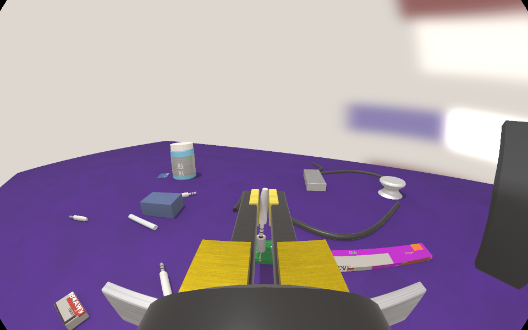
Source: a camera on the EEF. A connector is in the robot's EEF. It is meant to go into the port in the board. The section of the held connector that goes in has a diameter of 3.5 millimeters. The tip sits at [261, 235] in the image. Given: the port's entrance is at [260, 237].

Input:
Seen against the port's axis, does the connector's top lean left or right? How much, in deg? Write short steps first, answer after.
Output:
Tip at [261, 235]
30 mm back along its center line: [263, 205]
If it were straight, that would be at [260, 205]
The difference has a component of 3.0 px right
At about 1.24 px/mm, that's 3.0 / 1.24 = 2.4 mm
Its top leans asin(2.4 / 30) = 5° that way, so its tip points left
Final answer: 5° right

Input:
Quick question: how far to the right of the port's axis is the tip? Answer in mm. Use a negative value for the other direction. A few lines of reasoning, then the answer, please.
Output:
Tip at [261, 235], port at [260, 237]
Gap along the axis ≈ 2.1 mm
Pushed straight in, it lands at [261, 237]
Its miss has a component of 0.1 px right
Scale that way ≈ 1.14 px/mm
Offset = 0.1 / 1.14 = 0.1 mm
Final answer: 0.1

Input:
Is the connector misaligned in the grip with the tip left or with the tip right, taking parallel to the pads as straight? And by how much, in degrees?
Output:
5° left
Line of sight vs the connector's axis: 55°
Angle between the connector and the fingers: 90°
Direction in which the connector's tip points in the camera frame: [-0.08, 0.97, 0.24]
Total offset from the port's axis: 1.1 mm
